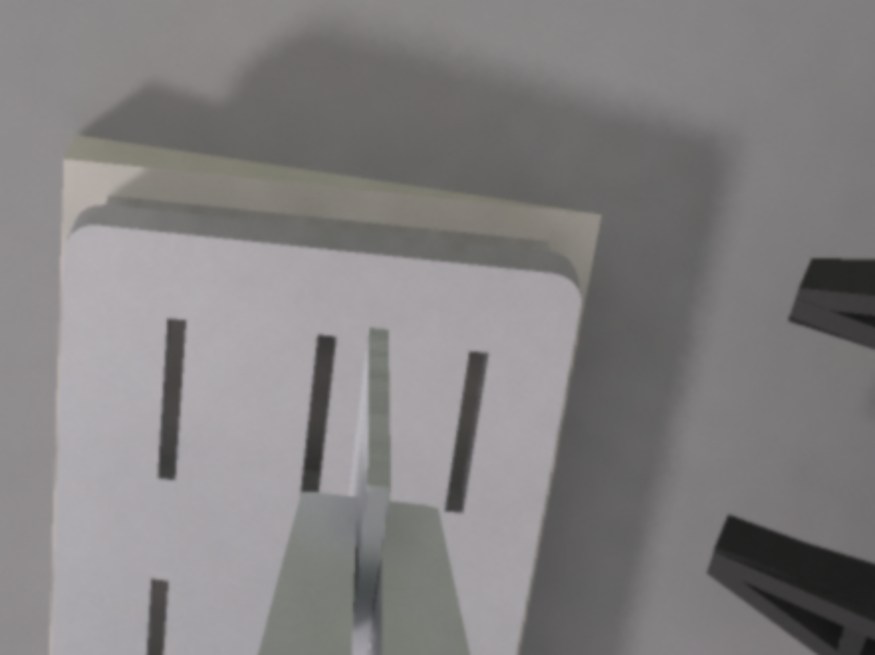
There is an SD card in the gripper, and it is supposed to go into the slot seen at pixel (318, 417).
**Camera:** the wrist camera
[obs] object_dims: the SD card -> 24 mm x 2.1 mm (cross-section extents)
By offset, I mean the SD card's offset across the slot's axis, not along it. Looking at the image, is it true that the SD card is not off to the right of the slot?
No
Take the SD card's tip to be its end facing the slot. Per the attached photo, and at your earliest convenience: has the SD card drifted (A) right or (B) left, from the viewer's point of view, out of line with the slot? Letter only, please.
A
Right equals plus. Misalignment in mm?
6 mm
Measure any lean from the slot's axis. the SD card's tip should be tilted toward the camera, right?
yes
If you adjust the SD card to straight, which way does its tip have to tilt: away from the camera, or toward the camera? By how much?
Toward the camera, 3 degrees
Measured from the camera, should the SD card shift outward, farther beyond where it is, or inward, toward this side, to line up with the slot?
Outward
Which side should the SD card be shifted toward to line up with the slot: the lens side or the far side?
the far side
